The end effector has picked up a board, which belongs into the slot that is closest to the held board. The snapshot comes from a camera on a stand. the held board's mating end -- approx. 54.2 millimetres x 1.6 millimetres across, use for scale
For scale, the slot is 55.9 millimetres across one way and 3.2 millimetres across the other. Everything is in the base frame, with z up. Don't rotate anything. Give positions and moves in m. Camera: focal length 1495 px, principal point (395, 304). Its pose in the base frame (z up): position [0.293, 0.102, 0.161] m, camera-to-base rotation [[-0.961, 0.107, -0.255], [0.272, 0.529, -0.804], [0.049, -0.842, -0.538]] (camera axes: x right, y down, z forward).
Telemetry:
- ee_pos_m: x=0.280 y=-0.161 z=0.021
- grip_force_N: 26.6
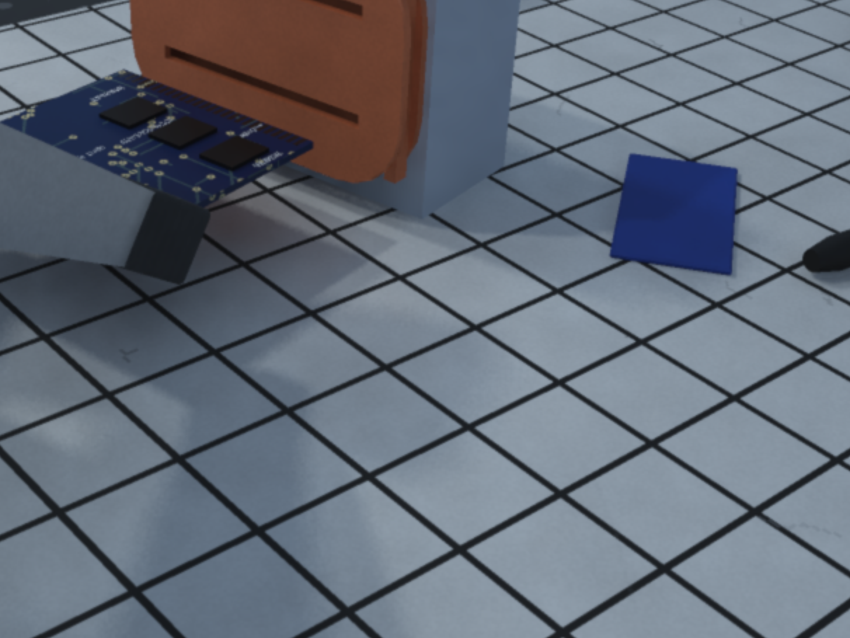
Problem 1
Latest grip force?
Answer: 26.6 N
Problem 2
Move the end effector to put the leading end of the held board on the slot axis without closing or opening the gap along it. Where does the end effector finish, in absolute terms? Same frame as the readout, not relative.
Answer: x=0.280 y=-0.161 z=0.021
